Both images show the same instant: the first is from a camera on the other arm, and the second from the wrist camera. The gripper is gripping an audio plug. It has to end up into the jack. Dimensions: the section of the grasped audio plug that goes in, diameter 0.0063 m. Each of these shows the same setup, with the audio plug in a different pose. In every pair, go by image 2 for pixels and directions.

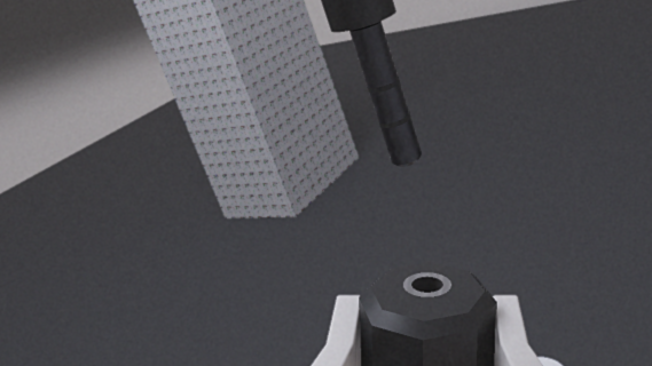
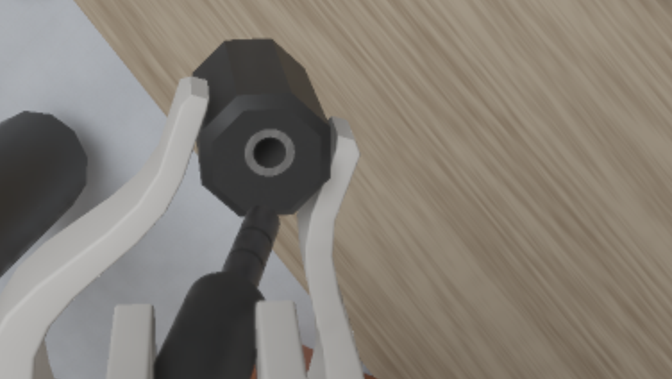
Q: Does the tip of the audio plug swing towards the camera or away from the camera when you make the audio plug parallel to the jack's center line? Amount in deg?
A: towards, 4°
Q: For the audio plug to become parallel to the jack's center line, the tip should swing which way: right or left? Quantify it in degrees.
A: left, 16°
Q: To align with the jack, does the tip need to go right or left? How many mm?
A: right, 4.2 mm
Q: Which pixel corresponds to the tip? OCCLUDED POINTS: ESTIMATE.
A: (263, 219)

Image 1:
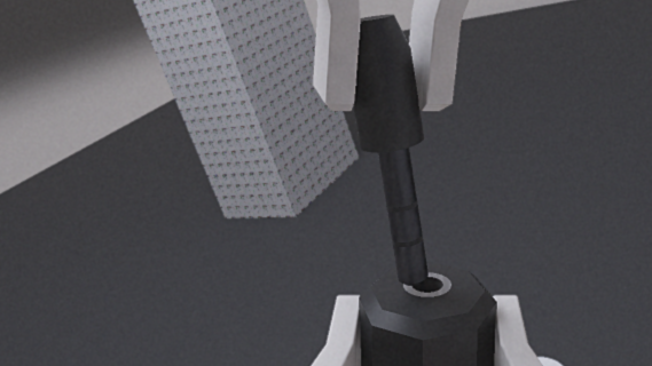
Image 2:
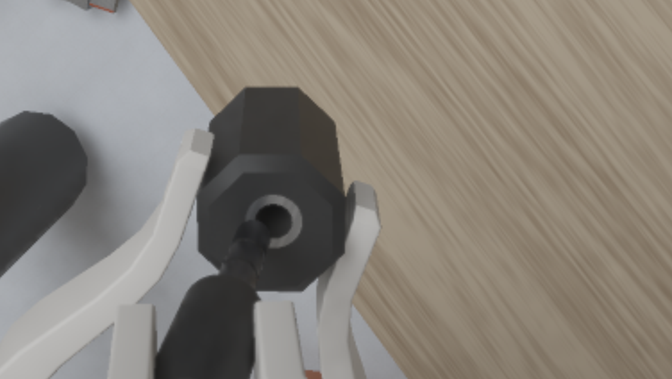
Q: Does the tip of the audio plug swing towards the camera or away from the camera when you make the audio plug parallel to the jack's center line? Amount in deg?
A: towards, 4°
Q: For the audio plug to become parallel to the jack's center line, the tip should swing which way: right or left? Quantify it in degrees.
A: left, 7°
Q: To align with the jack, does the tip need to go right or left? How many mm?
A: right, 3.4 mm
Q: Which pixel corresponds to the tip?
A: (254, 234)
